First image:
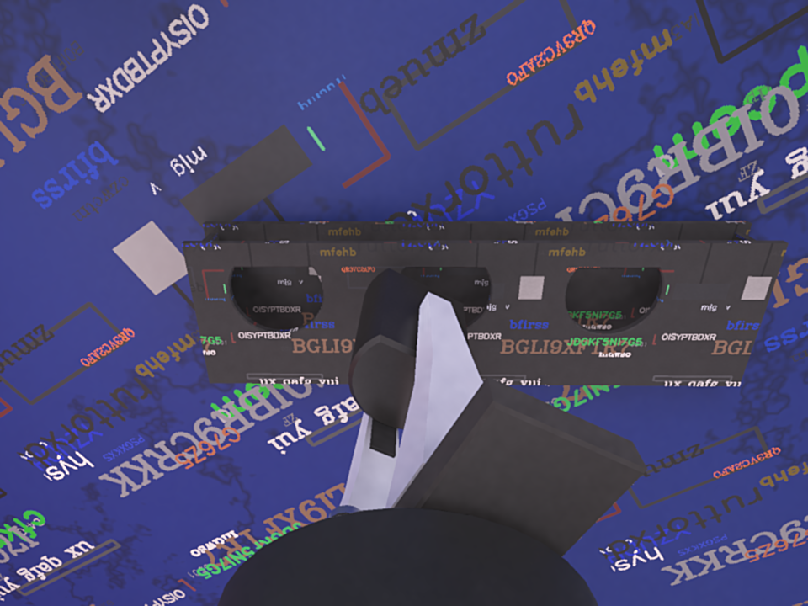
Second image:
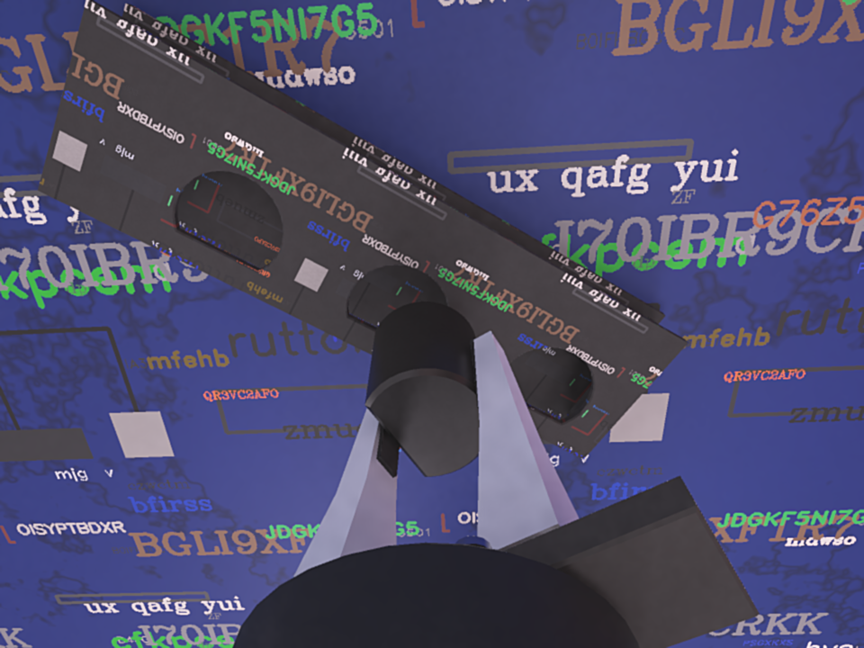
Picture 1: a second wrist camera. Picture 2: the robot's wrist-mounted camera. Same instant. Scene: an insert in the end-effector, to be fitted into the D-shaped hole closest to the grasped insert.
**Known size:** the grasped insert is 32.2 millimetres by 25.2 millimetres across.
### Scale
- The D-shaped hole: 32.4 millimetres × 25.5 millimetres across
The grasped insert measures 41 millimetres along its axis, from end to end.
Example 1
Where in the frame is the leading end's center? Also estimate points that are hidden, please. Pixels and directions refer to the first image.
(412, 306)
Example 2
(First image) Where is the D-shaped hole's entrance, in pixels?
(443, 293)
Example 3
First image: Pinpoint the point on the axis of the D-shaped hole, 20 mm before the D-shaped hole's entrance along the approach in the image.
(447, 321)
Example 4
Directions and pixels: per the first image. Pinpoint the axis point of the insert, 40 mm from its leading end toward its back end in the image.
(410, 382)
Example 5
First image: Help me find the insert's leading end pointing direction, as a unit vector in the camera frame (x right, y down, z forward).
[0.04, -0.48, 0.88]
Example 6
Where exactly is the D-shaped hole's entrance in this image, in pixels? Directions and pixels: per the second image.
(397, 313)
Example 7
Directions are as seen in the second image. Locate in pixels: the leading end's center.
(424, 347)
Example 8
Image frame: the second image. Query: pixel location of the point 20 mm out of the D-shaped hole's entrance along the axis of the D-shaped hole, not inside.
(393, 342)
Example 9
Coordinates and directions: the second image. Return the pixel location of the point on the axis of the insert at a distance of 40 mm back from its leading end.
(427, 426)
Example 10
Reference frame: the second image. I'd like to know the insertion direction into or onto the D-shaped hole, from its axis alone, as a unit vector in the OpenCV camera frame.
[0.02, -0.45, 0.89]
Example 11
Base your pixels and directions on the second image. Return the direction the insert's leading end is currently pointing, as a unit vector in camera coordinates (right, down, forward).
[-0.01, -0.43, 0.90]
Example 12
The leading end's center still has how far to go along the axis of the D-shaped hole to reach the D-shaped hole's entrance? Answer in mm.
12 mm
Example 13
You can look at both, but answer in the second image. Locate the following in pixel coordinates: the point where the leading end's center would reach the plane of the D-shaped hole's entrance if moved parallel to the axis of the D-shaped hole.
(425, 329)
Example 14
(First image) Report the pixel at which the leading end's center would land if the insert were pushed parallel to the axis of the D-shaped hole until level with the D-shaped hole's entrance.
(412, 290)
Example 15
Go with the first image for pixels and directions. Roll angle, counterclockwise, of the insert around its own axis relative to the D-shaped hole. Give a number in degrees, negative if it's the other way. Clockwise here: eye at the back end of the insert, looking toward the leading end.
-27.4
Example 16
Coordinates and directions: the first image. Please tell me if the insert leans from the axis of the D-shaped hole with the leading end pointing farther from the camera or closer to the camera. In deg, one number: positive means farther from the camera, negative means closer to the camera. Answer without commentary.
-1.7
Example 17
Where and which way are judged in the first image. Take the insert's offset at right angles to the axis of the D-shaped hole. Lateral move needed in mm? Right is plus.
11 mm
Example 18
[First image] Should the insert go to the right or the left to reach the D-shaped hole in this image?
The right
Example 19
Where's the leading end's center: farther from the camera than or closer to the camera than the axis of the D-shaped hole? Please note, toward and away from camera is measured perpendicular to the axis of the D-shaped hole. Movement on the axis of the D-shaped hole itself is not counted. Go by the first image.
Closer
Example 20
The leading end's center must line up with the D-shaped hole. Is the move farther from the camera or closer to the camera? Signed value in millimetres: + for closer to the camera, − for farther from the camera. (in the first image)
-2
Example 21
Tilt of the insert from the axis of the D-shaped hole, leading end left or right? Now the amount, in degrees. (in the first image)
Right, 1.4°
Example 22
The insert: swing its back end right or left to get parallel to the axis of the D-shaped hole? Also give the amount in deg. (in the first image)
Right, 1.4°
